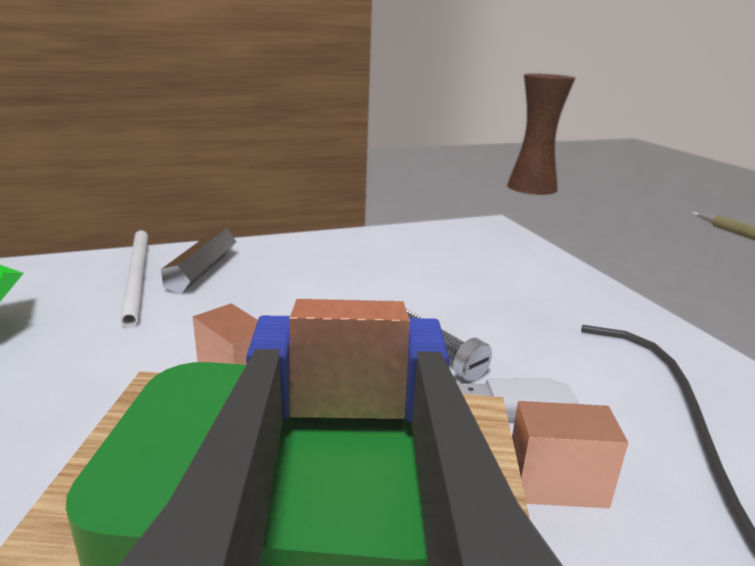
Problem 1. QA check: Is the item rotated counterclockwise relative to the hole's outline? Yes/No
Yes

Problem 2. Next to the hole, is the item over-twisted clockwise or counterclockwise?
counterclockwise

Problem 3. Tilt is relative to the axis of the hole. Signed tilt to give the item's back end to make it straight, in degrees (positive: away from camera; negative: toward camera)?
-11°

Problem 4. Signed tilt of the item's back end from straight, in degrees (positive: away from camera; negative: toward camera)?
+11°

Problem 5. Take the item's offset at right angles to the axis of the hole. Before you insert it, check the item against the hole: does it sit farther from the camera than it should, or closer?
Closer

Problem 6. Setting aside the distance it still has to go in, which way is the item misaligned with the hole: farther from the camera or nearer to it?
Nearer

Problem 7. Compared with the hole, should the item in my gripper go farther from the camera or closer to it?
It should go farther from the camera.
